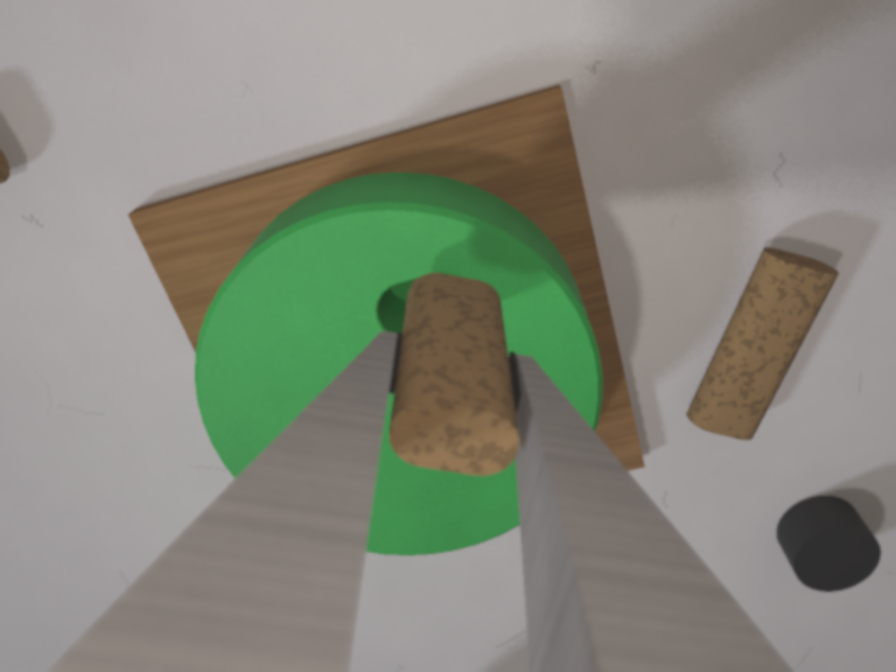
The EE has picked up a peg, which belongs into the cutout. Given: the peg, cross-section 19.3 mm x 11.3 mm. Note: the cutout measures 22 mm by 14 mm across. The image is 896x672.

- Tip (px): (454, 301)
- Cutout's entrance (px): (426, 307)
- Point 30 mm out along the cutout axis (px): (419, 374)
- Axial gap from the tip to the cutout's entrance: 10 mm
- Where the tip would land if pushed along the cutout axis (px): (455, 283)
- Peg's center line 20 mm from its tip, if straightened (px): (453, 346)
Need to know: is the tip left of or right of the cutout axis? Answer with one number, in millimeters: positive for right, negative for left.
+6
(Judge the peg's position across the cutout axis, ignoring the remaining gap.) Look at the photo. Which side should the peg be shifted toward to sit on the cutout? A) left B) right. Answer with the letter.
A
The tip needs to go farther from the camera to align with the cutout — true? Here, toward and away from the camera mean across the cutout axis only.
Yes
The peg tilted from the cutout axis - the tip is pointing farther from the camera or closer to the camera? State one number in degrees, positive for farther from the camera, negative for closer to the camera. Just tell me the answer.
0.0
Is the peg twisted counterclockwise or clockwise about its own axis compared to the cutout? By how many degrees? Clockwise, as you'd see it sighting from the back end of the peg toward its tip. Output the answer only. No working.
27.0° clockwise
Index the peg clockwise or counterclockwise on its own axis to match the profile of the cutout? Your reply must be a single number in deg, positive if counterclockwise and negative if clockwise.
+27.0
